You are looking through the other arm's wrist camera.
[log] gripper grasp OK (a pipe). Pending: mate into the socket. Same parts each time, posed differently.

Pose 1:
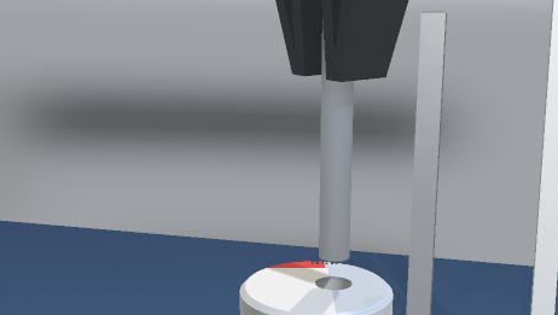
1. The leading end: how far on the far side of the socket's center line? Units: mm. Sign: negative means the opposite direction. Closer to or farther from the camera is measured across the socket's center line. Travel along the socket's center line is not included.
0.0
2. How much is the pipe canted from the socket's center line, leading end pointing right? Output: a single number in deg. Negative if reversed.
0
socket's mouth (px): [333, 283]
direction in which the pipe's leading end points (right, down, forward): [0.00, 0.97, 0.25]

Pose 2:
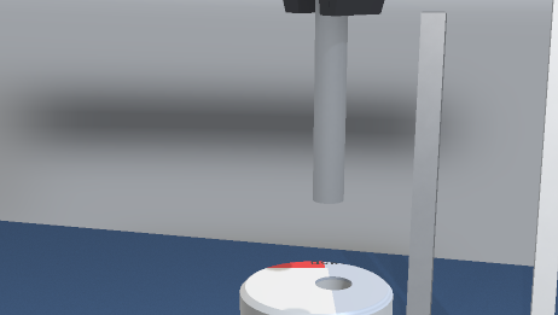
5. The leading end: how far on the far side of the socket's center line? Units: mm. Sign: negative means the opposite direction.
0.6
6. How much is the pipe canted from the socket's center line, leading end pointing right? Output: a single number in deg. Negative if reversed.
0
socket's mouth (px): [333, 283]
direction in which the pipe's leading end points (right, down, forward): [0.00, 0.97, 0.26]

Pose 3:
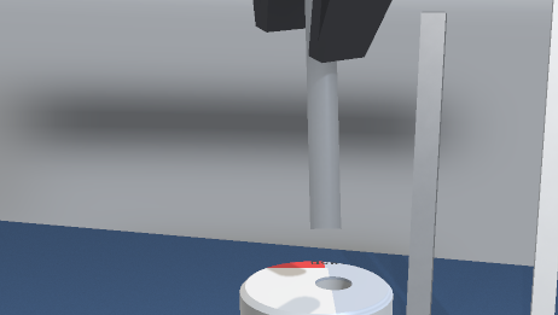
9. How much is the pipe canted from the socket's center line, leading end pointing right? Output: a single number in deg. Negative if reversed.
2
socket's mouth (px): [333, 283]
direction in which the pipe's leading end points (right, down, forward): [0.02, 1.00, -0.05]

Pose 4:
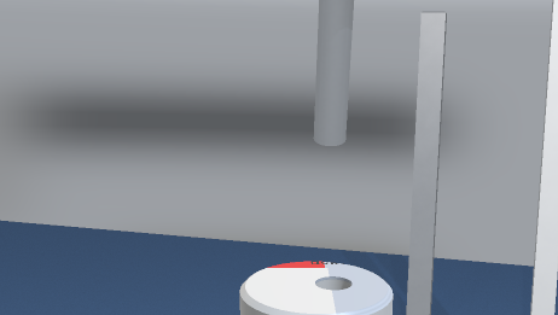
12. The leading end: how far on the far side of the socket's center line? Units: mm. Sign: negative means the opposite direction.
-1.5
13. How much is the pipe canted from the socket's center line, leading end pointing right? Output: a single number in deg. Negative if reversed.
-2
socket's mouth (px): [333, 283]
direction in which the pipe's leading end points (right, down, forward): [-0.01, 0.87, 0.50]

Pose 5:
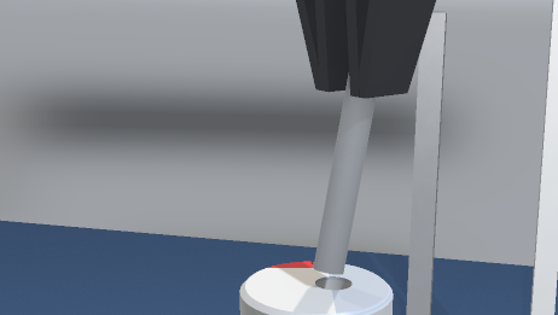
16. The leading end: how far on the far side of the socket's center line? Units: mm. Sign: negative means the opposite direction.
-1.2
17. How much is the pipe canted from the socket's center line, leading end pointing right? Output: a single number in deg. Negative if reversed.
-9
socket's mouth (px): [333, 283]
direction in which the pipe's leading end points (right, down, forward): [-0.17, 0.98, 0.10]

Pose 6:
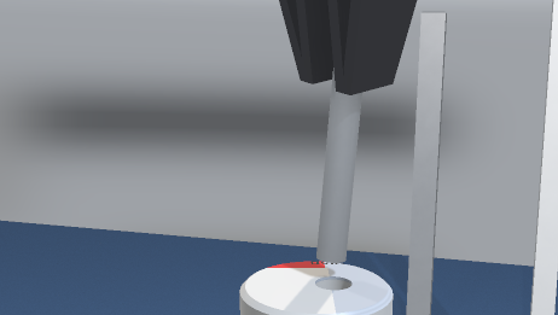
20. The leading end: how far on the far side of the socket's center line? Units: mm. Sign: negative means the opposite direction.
4.4
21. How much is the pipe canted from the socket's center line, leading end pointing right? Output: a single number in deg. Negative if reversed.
-4
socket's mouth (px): [333, 283]
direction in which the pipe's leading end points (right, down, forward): [-0.08, 0.98, 0.21]

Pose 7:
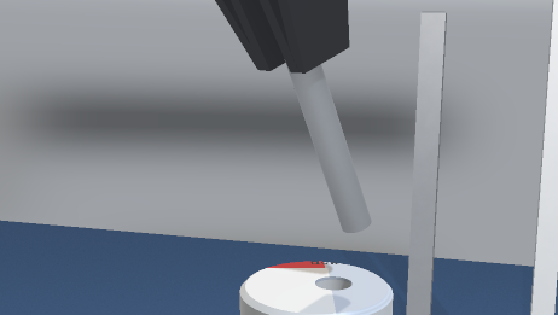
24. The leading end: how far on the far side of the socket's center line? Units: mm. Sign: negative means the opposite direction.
2.7
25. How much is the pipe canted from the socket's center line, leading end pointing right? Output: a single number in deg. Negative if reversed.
18
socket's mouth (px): [333, 283]
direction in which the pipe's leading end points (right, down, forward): [0.32, 0.86, 0.40]

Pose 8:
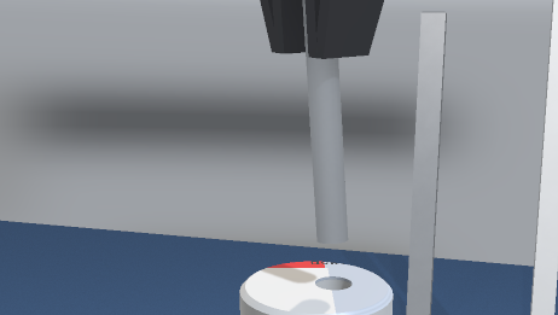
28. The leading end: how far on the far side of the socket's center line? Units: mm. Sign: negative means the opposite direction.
-2.4
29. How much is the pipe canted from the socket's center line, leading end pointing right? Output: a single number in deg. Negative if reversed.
4
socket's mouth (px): [333, 283]
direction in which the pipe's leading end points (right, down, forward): [0.07, 0.98, 0.17]
